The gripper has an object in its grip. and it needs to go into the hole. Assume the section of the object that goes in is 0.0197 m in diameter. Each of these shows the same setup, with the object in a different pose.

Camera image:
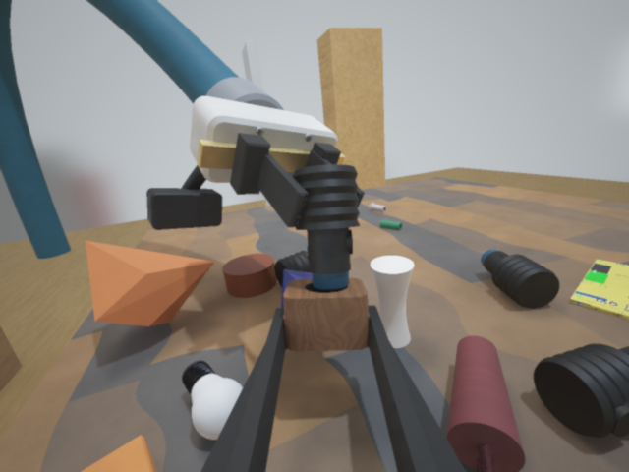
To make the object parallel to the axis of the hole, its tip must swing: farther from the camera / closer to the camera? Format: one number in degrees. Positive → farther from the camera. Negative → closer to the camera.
2

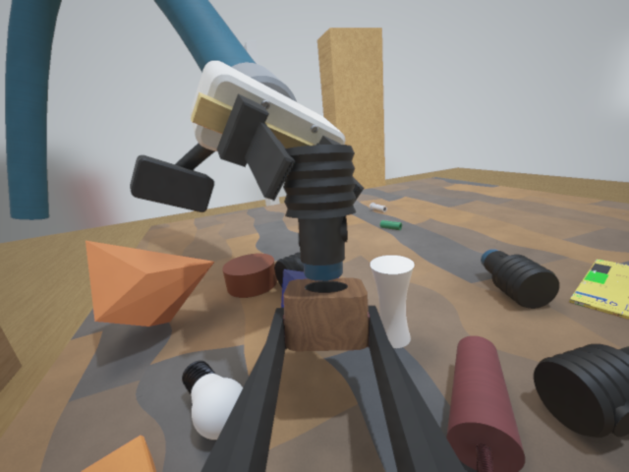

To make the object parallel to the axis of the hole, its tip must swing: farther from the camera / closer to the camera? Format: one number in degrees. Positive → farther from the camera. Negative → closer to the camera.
-6

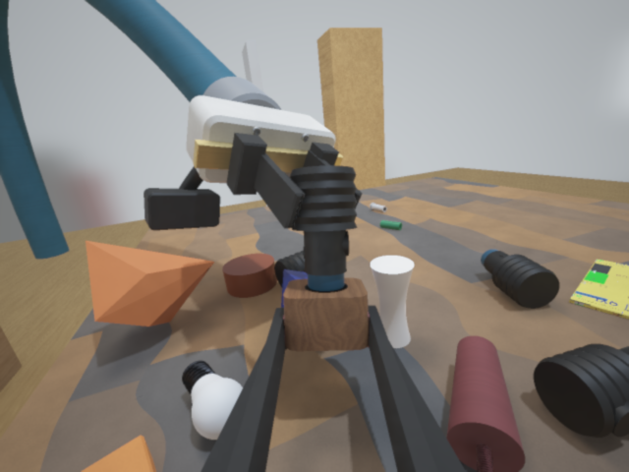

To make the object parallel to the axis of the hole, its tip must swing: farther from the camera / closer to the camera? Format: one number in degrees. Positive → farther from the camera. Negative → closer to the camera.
0

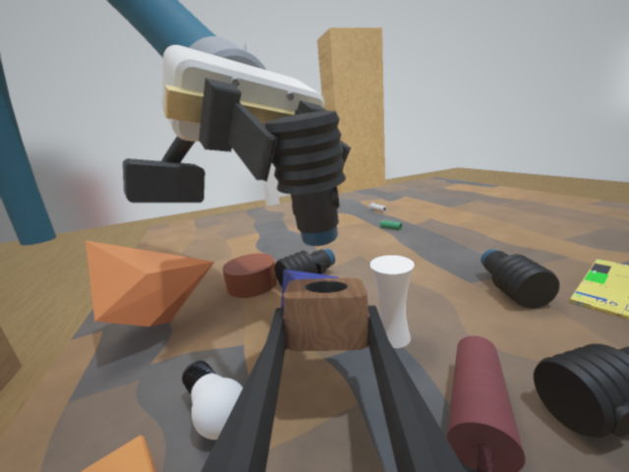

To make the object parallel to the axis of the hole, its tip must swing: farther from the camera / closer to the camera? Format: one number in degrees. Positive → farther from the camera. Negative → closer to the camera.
-21
